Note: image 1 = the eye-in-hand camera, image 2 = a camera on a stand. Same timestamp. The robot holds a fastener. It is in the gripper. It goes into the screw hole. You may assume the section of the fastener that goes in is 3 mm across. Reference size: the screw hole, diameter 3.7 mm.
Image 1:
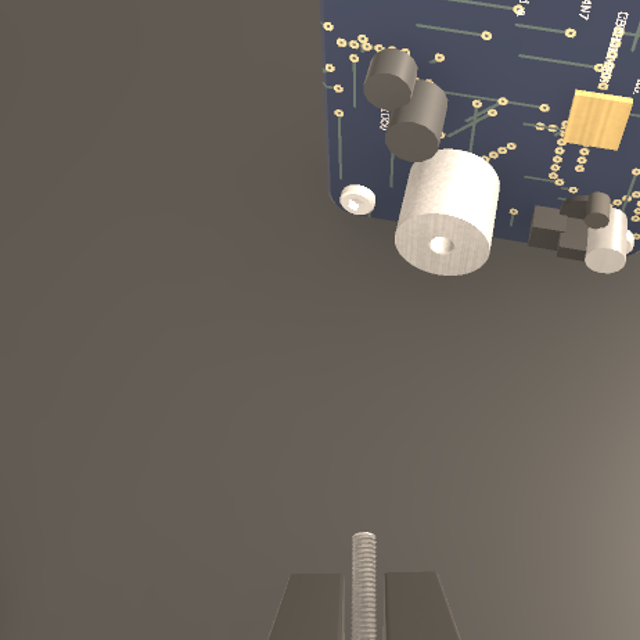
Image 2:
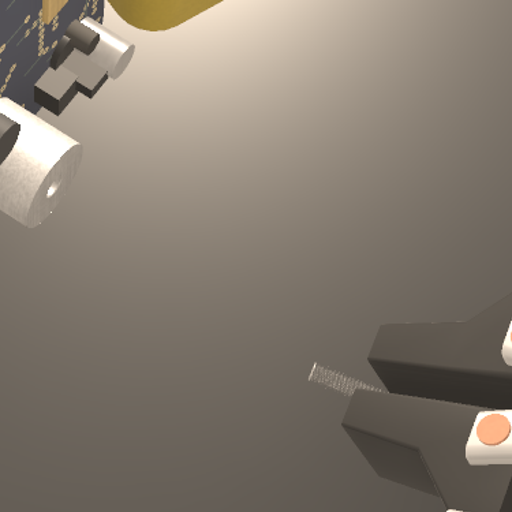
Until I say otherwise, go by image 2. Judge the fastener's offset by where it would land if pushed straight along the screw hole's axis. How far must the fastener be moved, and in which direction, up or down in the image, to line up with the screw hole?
2.6 mm up
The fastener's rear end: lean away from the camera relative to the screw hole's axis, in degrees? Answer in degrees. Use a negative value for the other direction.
5
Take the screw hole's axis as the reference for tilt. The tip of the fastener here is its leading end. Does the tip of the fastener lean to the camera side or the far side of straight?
It leans to the camera side, by 5°.
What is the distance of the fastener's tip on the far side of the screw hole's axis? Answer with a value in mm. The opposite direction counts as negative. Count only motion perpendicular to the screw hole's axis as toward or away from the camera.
-0.6
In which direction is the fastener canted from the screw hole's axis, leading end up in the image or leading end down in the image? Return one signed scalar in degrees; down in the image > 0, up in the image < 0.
10
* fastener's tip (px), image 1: (364, 536)
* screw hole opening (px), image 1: (441, 245)
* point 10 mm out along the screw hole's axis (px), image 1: (431, 298)
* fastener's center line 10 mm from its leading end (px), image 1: (363, 618)
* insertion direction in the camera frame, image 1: [0.16, -0.80, 0.57]
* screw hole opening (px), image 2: (54, 186)
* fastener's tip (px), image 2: (311, 371)
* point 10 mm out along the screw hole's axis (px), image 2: (110, 221)
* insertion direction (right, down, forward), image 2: [-0.83, -0.54, 0.18]
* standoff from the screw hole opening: 46.9 mm
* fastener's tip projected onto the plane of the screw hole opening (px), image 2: (44, 200)
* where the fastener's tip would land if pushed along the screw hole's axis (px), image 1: (425, 245)
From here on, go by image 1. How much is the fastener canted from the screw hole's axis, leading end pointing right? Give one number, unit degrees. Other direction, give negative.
-11
